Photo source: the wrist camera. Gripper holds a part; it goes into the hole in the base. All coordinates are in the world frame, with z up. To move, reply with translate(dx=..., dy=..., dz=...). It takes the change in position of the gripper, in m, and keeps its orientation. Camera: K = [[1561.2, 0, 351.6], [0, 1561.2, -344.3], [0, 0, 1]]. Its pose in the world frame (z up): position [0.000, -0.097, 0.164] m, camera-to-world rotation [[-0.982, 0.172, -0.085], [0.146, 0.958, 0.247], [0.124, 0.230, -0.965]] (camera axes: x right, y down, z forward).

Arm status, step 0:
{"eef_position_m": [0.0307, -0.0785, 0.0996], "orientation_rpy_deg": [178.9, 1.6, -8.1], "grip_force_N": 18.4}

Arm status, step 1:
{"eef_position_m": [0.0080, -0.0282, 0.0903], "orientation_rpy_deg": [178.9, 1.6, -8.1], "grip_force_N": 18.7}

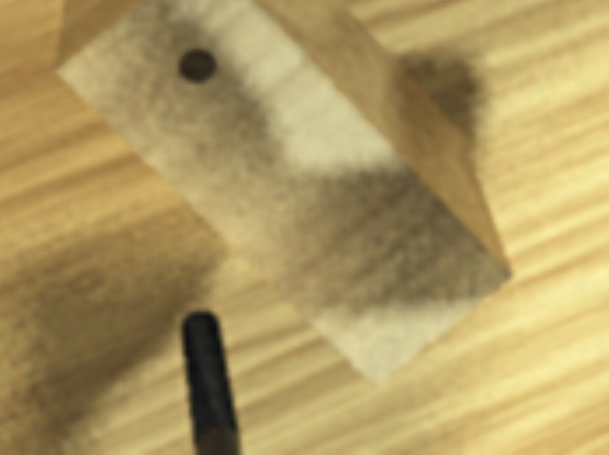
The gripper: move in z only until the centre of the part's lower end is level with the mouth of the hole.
translate(dx=0.0000, dy=0.0000, dz=-0.0383)
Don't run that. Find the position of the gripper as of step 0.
[0.0307, -0.0785, 0.0996]
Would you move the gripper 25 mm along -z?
translate(dx=0.0000, dy=0.0000, dz=-0.0250)
